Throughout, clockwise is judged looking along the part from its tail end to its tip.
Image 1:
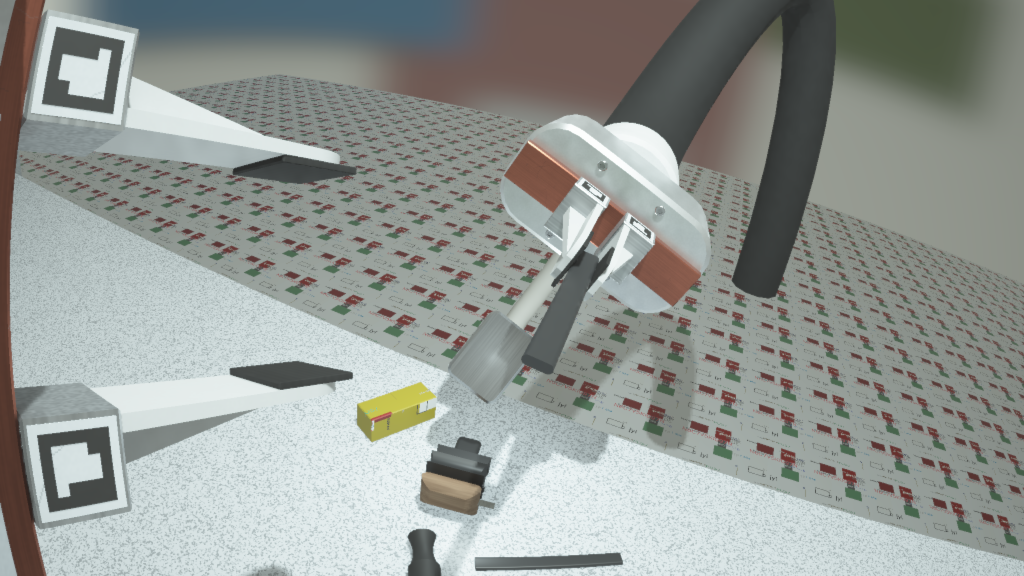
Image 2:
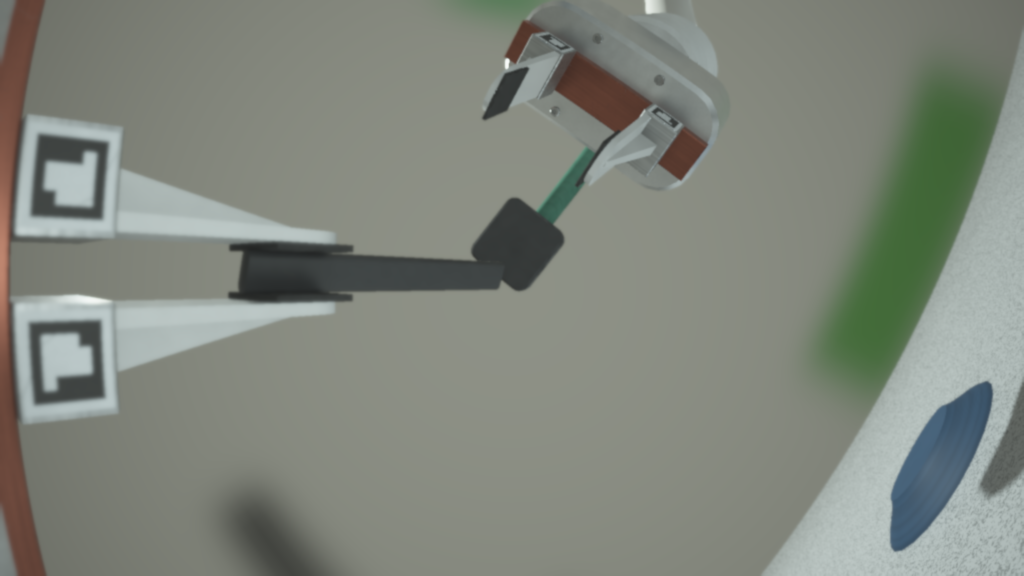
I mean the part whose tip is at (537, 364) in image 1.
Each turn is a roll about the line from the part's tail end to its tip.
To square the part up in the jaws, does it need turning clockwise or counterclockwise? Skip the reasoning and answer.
Counterclockwise
